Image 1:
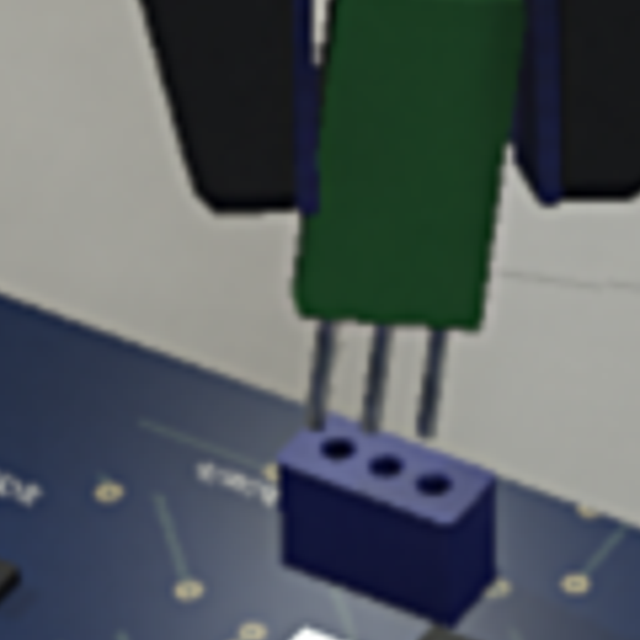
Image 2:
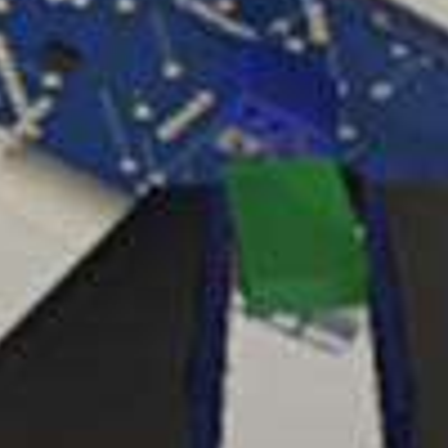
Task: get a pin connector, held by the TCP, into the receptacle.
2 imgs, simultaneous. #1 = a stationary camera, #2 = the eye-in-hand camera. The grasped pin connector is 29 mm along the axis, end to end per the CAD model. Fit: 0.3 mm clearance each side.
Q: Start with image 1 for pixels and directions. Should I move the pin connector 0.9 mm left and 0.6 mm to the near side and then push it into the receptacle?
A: Not yet. That move goes the wrong way. Tilt the pin connector's rear end 8.8° left and 18.8° to the near side, pivoting on its tip. Twist it 37.4° clockwise, as seen from its rear end. Shift the pin connector 0.9 mm right and 0.6 mm to the near side. Then slide it straight in.
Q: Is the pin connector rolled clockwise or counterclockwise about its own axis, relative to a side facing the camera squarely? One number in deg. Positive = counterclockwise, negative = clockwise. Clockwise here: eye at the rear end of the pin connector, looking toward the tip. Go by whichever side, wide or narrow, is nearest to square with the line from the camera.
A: +9.5
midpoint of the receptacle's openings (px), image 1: x=385, y=466
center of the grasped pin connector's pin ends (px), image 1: x=370, y=431
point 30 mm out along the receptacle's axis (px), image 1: x=373, y=76
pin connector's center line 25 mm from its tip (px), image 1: x=420, y=50
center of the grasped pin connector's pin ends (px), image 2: x=268, y=140
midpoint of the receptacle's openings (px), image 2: x=277, y=128
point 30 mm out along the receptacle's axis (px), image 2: x=263, y=351
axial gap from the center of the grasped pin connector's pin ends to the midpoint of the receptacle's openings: 2.3 mm
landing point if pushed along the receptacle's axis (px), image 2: x=270, y=124
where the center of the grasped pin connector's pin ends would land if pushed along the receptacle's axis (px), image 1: x=371, y=460
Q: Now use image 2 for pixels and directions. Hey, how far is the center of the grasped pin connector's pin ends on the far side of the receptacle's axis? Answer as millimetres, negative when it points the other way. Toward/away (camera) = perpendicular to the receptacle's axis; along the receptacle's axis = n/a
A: -0.6
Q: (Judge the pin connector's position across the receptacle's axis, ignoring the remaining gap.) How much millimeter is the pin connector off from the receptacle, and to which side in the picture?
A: 0.9 mm to the left
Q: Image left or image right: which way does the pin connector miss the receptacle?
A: Image left
